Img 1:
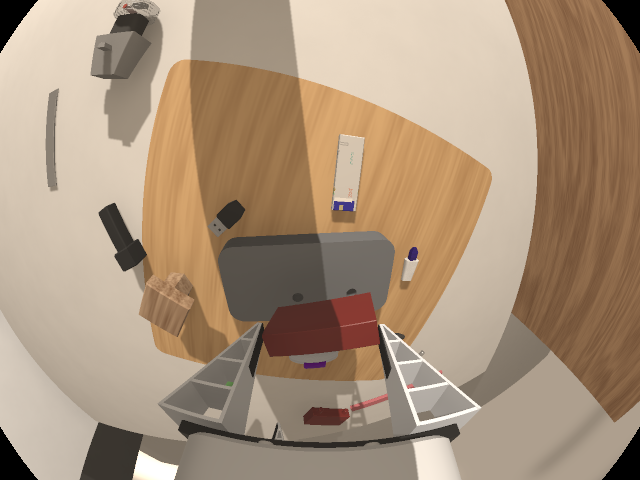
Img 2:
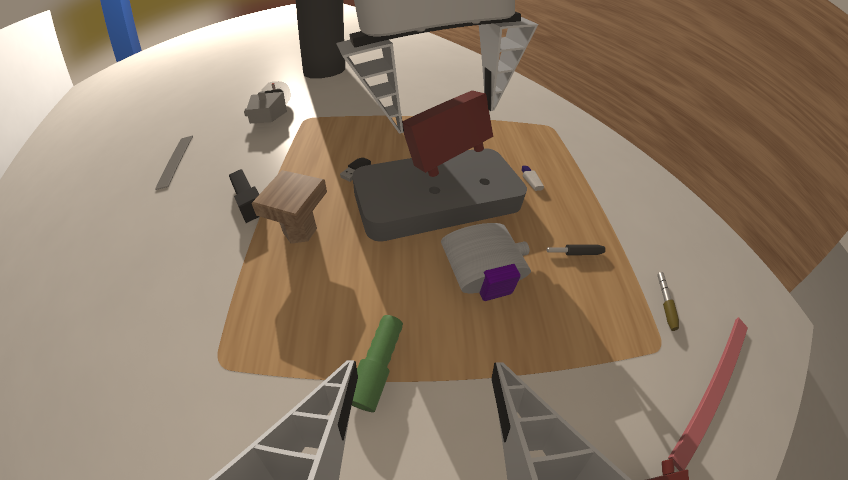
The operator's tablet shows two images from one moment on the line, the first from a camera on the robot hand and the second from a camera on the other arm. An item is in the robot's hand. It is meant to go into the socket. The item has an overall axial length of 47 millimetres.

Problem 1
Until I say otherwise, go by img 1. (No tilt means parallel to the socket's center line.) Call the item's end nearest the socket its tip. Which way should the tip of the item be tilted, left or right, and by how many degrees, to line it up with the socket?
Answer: Left, 12 degrees

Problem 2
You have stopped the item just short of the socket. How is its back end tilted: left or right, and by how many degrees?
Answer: Left, 12°

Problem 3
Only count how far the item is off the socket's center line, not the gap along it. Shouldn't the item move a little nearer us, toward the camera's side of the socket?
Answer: No

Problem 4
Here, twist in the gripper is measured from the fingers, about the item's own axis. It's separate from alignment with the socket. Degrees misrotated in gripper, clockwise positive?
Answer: -14°

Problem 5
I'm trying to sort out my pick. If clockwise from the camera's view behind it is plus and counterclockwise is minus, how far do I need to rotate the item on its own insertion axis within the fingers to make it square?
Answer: 14°

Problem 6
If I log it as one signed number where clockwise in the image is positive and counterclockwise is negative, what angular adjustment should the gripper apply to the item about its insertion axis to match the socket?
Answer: 13°

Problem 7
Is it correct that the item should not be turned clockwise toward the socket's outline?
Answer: No

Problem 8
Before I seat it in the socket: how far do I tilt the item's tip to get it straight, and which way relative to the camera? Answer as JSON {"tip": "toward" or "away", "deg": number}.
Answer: {"tip": "toward", "deg": 15}

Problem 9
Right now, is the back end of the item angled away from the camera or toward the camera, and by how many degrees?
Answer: Toward the camera, 15 degrees
